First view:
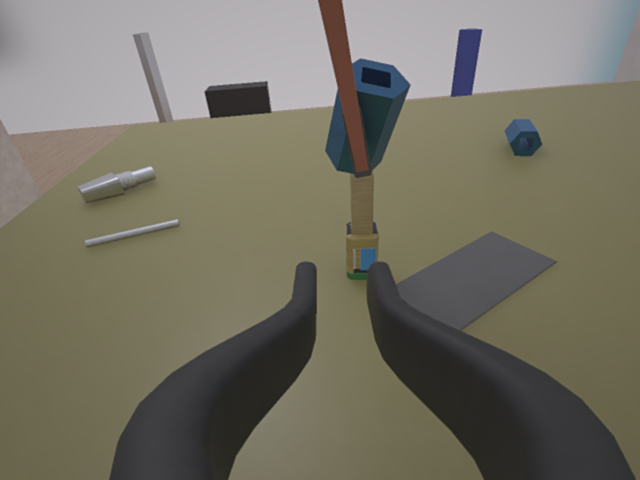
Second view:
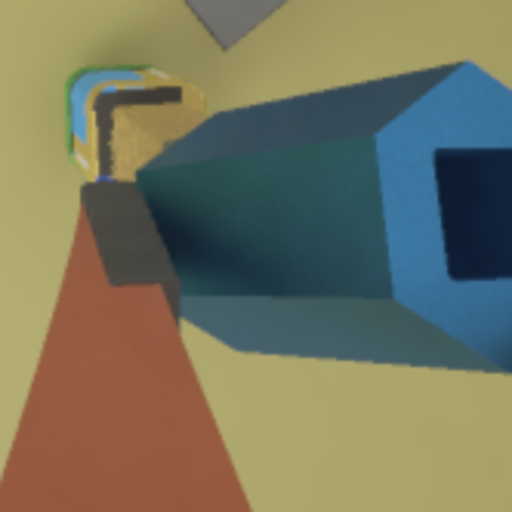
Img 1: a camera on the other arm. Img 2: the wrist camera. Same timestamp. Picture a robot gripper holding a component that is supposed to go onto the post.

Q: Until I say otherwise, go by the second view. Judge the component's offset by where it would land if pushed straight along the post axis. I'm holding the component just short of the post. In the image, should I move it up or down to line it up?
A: up

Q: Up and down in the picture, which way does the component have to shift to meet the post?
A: Up

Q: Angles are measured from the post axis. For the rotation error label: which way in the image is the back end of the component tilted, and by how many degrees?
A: Right, 20.0°

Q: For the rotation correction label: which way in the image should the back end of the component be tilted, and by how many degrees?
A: Left, 20.0°

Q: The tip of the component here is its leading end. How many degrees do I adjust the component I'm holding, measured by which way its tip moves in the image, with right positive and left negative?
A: 20.0°

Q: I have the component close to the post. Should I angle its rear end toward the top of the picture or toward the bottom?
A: Bottom

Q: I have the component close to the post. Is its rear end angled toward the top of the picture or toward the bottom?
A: Top

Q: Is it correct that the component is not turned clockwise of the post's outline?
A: No

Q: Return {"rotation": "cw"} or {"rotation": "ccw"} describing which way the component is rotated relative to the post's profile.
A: {"rotation": "cw"}
